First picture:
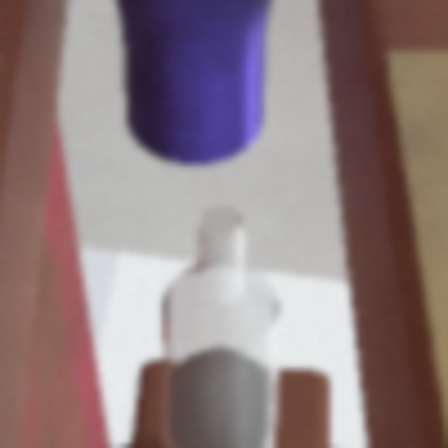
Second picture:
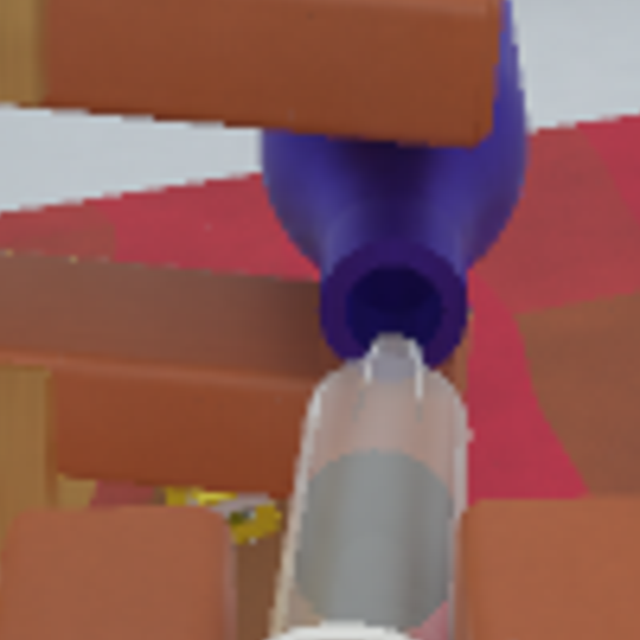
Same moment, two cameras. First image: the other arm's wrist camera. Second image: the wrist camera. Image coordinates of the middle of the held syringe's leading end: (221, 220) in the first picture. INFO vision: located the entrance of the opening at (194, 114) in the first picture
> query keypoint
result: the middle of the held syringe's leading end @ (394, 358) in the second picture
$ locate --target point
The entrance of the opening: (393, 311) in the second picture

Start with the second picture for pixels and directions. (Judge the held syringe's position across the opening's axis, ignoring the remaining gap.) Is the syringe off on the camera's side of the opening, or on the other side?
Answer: the camera's side

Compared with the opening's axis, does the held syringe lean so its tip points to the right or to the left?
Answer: Right

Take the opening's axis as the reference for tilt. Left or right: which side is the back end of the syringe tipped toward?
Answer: Left

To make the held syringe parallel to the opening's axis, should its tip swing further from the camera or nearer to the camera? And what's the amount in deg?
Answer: 0.1° nearer

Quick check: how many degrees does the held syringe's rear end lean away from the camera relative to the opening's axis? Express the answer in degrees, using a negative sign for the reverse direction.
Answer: -0.1

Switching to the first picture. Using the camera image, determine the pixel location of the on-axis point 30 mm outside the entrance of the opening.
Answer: (196, 327)

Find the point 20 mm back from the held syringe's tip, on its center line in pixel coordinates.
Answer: (220, 359)

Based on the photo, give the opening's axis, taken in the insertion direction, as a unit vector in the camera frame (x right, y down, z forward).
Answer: [-0.01, -0.78, -0.63]

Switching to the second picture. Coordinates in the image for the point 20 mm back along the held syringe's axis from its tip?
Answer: (381, 486)

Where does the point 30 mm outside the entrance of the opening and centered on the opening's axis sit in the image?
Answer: (393, 491)

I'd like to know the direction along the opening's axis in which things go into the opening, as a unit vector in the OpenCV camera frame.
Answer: [0.00, -0.58, 0.82]

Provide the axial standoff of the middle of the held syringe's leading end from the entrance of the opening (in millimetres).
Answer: 14

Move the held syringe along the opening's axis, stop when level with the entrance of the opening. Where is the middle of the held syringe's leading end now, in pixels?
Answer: (394, 283)

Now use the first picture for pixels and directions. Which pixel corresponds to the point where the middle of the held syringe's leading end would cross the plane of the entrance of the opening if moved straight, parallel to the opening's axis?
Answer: (222, 115)
